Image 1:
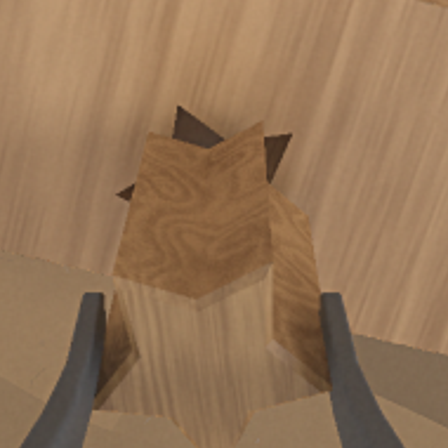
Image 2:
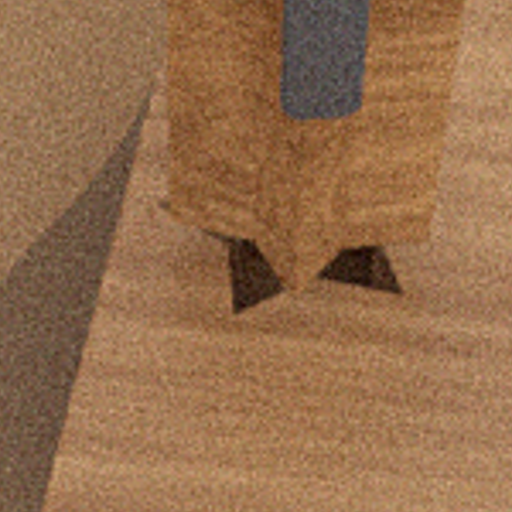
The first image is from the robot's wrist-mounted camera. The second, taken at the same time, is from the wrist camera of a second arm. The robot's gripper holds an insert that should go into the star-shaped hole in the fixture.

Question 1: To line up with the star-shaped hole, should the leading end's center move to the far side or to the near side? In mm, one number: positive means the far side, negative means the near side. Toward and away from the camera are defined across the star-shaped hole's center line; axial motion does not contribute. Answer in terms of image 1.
+0.5

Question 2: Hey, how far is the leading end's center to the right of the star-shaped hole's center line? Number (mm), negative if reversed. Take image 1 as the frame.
+0.1

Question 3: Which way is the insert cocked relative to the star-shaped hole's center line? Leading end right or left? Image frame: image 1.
Right

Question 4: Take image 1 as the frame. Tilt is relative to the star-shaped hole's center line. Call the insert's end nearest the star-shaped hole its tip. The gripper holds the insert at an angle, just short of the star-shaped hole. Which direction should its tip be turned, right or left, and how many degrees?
Left, 2 degrees

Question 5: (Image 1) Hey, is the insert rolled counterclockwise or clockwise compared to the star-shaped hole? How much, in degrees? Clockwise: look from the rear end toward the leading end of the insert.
22 degrees counterclockwise

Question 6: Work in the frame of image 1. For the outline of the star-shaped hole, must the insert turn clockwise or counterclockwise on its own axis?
Clockwise
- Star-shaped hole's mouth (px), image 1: (214, 190)
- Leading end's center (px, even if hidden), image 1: (214, 194)
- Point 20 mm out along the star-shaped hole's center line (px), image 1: (214, 243)
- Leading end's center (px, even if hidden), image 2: (301, 207)
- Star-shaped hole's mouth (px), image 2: (297, 220)
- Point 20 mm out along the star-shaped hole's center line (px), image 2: (301, 121)
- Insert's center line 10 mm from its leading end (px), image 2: (305, 157)
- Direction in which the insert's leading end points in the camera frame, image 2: [-0.07, 0.64, 0.77]
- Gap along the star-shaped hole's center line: 2.8 mm
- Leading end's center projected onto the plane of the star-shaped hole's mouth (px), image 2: (300, 220)
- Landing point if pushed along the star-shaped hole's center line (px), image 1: (214, 188)

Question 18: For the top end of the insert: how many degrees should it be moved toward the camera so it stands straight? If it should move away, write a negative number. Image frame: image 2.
+2°
